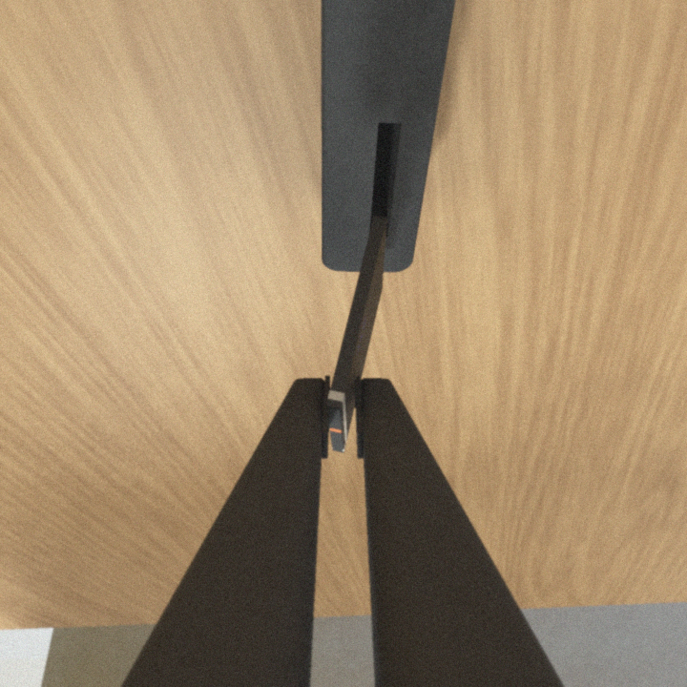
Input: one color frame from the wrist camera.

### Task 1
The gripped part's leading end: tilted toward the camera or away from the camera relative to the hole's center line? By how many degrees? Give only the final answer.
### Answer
10° toward
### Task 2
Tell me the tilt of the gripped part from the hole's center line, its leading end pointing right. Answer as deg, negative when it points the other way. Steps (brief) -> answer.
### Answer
Leading end at [378, 254]
30 mm back along its center line: [338, 420]
If it were straight, that would be at [384, 410]
The difference has a component of 47.2 px left
At about 6.62 px/mm, that's 47.2 / 6.62 = 7.1 mm
Its tail end leans asin(7.1 / 30) = 14° that way, so its leading end points right
Final answer: 14
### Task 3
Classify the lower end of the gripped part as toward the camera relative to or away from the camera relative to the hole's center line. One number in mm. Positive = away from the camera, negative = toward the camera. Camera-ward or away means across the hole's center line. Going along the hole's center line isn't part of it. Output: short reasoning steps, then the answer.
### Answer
Leading end at [378, 254], hole at [383, 185]
Gap along the axis ≈ 7.1 mm
Pushed straight in, it lands at [377, 223]
Its miss has a component of 38.0 px away from the camera
Scale that way ≈ 4.2 px/mm
Offset = 38.0 / 4.2 = 9.0 mm
Final answer: 9.0
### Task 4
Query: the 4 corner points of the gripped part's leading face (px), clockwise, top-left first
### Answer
[373, 214], [387, 216], [382, 288], [371, 286]
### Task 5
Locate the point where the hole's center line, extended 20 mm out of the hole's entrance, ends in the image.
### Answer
[388, 280]
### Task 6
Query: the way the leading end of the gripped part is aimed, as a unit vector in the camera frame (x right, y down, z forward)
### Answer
[0.22, -0.90, 0.37]
